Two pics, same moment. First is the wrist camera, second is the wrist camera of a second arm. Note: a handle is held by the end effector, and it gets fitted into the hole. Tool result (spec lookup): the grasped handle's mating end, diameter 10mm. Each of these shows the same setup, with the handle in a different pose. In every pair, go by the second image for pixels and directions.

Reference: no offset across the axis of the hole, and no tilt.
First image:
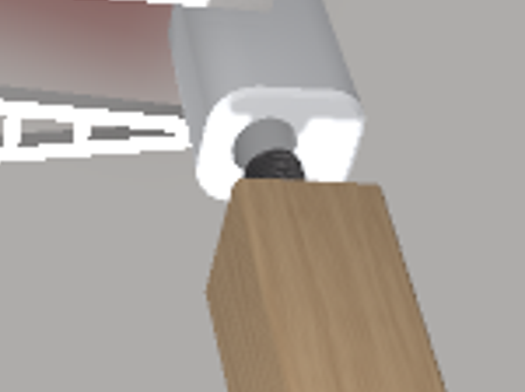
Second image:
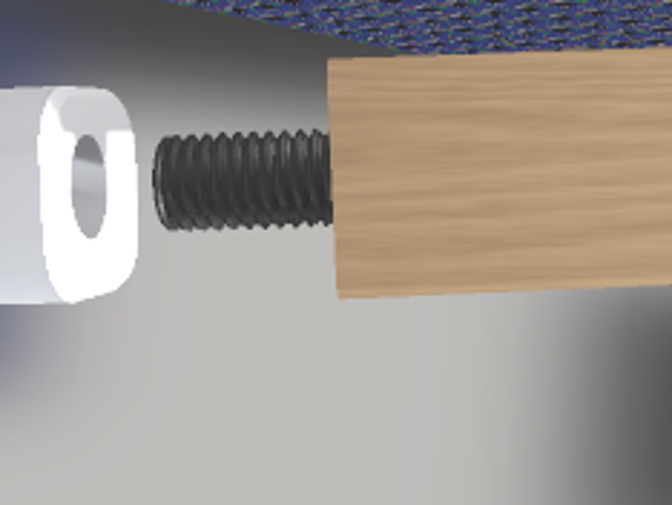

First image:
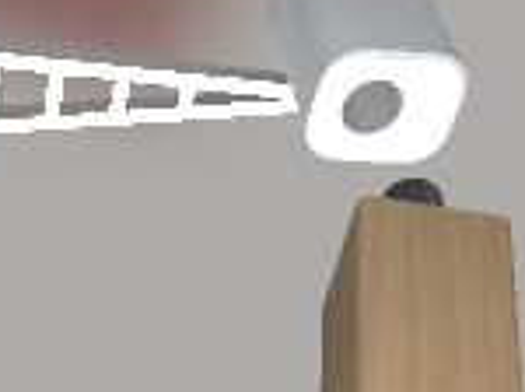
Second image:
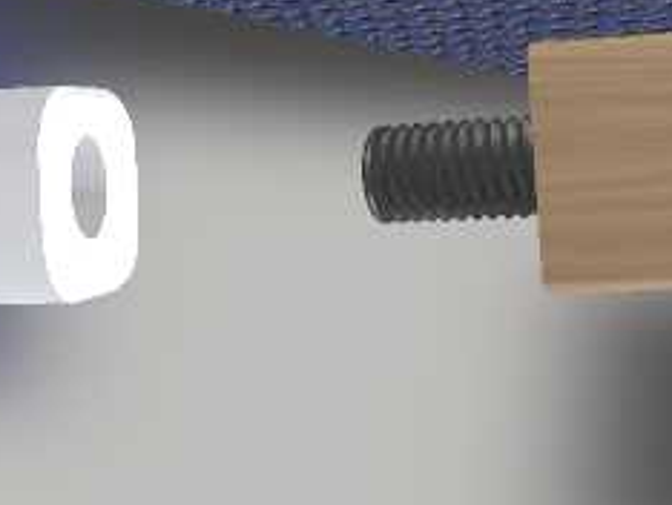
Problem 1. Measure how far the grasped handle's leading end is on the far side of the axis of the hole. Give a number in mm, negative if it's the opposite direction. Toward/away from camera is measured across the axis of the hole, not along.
0
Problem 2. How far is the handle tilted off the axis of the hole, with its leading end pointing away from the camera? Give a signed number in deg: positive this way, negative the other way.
12
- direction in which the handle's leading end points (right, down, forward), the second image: [-0.93, 0.05, 0.35]
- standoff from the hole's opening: 30 mm

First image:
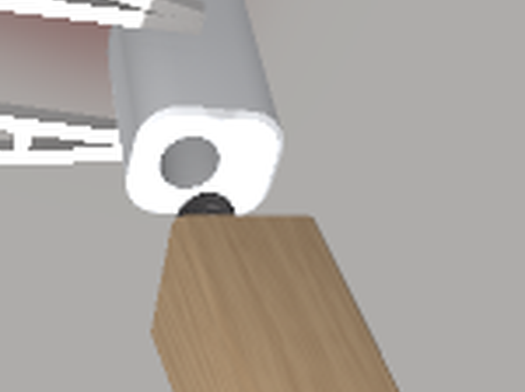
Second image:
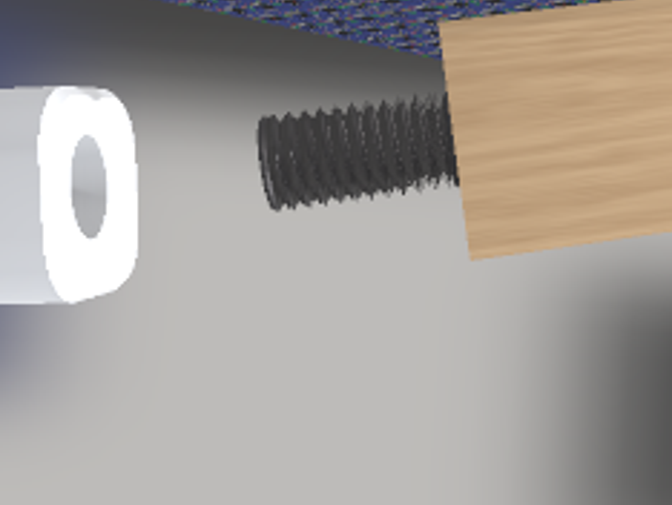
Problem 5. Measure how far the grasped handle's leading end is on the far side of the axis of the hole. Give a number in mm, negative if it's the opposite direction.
0
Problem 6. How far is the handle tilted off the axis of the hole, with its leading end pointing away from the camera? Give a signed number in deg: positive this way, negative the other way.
-5
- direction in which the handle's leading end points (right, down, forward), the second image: [-0.99, 0.13, 0.07]
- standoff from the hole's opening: 19 mm

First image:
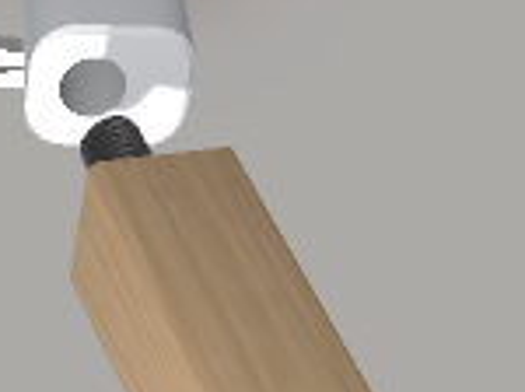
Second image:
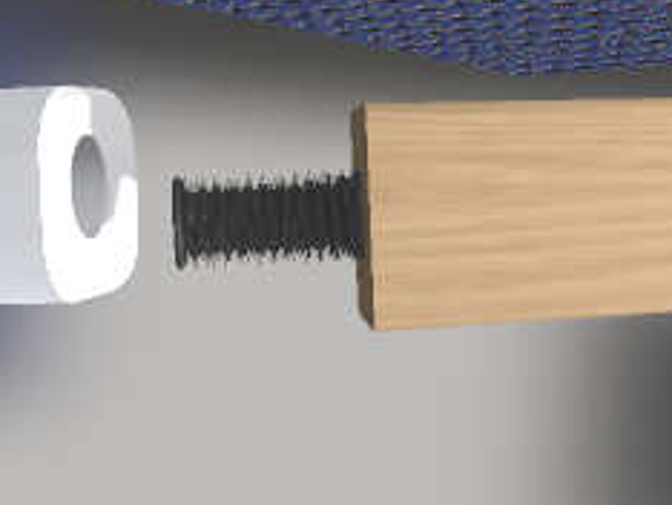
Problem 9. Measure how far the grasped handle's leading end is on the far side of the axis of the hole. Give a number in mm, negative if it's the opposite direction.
3
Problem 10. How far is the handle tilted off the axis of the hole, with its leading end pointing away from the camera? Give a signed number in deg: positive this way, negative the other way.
-15
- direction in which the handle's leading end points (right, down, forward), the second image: [-0.99, 0.04, -0.11]
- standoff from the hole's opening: 8 mm

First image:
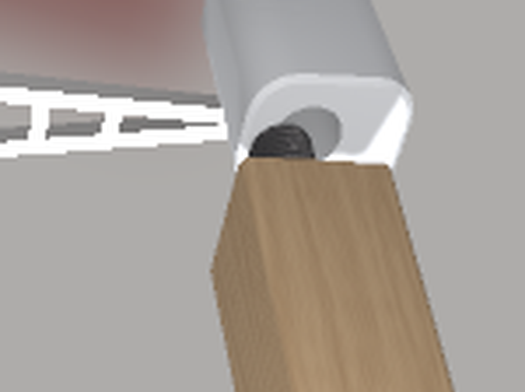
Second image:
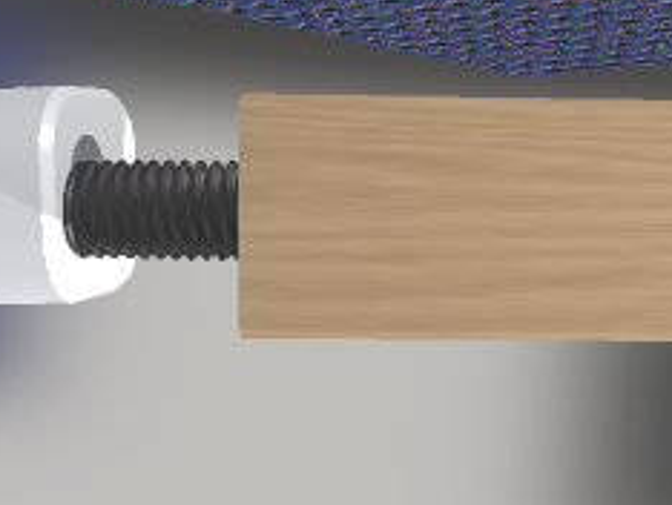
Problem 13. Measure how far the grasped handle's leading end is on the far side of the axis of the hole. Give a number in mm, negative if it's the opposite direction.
-4
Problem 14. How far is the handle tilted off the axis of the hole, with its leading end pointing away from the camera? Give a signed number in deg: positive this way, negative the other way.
0
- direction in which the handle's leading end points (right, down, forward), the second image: [-0.99, -0.01, 0.15]
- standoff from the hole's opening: 0 mm
